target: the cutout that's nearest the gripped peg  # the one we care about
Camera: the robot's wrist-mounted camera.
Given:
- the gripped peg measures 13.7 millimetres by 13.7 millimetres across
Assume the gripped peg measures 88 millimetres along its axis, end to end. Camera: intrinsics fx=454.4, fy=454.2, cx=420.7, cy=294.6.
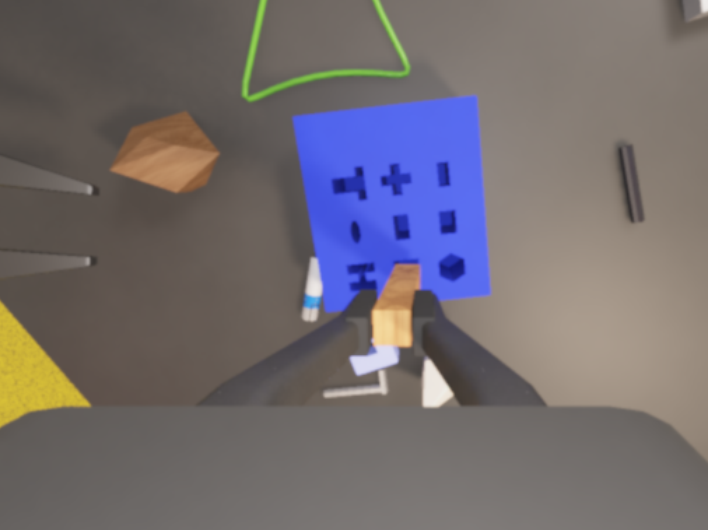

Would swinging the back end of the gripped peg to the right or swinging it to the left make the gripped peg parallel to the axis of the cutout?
right
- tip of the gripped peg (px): [408, 276]
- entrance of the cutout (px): [406, 272]
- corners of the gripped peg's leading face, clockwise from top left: [395, 264], [420, 264], [420, 288], [396, 288]
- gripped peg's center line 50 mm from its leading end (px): [400, 300]
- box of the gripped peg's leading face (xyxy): [395, 264, 420, 288]
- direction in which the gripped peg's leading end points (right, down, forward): [0.04, -0.25, 0.97]
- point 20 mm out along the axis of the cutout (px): [405, 280]
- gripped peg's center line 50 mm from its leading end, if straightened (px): [405, 301]
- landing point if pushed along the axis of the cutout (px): [408, 272]
